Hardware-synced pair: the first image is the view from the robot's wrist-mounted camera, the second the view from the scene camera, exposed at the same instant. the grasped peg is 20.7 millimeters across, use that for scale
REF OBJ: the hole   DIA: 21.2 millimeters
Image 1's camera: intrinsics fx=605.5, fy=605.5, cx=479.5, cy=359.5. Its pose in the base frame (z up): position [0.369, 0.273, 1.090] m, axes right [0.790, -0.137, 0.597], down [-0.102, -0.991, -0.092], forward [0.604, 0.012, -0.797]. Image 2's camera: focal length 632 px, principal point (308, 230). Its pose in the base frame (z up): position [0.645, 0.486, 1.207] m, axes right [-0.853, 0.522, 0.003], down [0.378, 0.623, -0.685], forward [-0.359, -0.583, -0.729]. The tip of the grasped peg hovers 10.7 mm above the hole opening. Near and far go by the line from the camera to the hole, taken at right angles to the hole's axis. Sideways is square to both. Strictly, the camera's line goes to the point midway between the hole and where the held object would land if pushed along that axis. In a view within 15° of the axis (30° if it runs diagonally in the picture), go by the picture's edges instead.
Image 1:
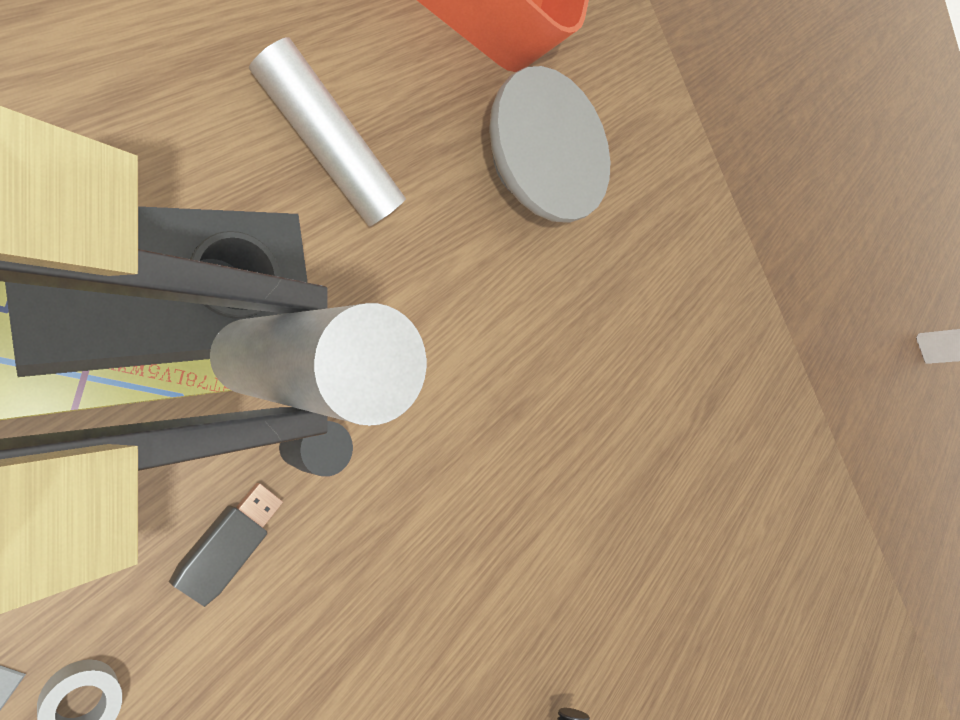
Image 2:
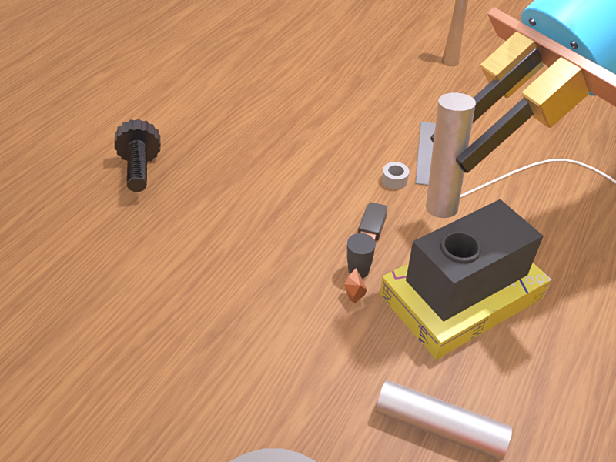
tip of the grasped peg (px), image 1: (250, 356)
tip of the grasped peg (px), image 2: (441, 208)
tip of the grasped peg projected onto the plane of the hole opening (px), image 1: (239, 360)
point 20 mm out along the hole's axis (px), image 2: (467, 223)

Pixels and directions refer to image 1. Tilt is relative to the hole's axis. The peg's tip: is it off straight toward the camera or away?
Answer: Away, by 5°.

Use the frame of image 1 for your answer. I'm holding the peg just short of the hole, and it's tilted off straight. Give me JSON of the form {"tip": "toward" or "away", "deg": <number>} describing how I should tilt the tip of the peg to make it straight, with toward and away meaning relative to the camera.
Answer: {"tip": "toward", "deg": 5}
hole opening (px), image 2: (461, 245)
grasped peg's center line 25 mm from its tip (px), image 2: (446, 176)

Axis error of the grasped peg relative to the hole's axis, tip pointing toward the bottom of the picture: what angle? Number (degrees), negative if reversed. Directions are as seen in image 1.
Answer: -5

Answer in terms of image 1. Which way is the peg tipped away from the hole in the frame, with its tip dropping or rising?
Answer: rising
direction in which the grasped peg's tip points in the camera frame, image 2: [0.03, 0.76, 0.65]
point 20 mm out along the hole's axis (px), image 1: (258, 258)
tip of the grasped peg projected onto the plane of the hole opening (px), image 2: (439, 219)
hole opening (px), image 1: (237, 273)

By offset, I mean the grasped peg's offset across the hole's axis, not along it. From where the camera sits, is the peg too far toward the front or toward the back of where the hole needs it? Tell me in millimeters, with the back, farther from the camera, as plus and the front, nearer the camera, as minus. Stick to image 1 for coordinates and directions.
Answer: -13.0 mm

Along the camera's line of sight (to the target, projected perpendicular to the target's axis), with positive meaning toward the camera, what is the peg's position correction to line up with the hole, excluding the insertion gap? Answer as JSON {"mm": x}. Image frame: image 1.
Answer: {"mm": -13.0}
